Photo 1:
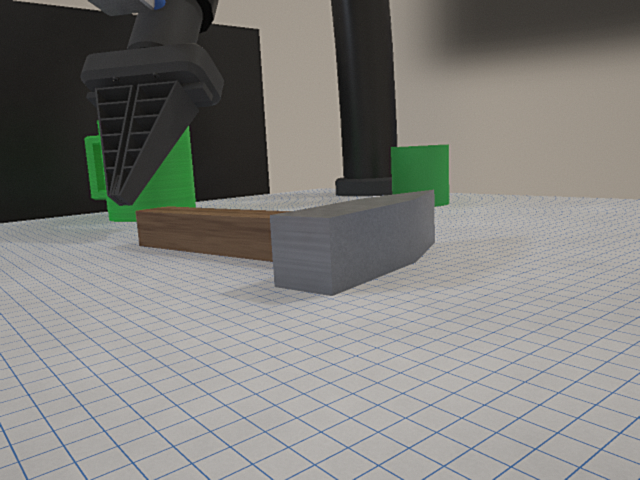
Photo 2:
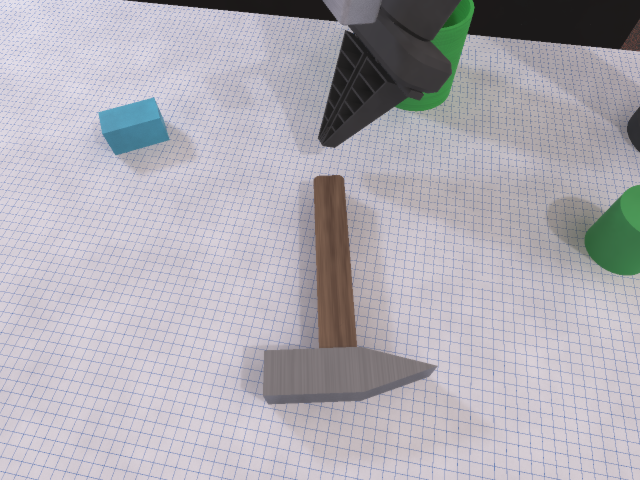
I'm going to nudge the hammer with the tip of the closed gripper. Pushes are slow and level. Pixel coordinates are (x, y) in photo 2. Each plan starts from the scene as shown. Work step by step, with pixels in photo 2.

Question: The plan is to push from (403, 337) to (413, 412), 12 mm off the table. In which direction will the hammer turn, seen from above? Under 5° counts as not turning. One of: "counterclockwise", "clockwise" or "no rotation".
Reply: Center of mass: (333, 364)
Looking along the push, its line passes 54 mm left of the center of mass.
Pushing on the left turns it clockwise.
Answer: clockwise

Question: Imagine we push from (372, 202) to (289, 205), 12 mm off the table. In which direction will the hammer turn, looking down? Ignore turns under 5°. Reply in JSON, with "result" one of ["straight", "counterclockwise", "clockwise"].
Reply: Center of mass: (333, 364)
Looking along the push, its line passes 144 mm right of the center of mass.
Pushing on the right turns it counterclockwise.
Answer: {"result": "counterclockwise"}

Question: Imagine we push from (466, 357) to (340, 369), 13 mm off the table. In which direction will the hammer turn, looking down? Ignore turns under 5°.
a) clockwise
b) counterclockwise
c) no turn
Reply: Center of mass: (333, 364)
Looking along the push, its line passes 3 mm left of the center of mass.
The fingertip meets that side 70° from head-on, so it slides along it, and the force ends up left of the center of mass.
That turns it clockwise.
Answer: a

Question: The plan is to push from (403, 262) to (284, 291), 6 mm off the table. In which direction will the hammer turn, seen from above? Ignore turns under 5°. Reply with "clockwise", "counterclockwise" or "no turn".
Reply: Center of mass: (333, 364)
Looking along the push, its line passes 70 mm right of the center of mass.
Pushing on the right turns it counterclockwise.
Answer: counterclockwise
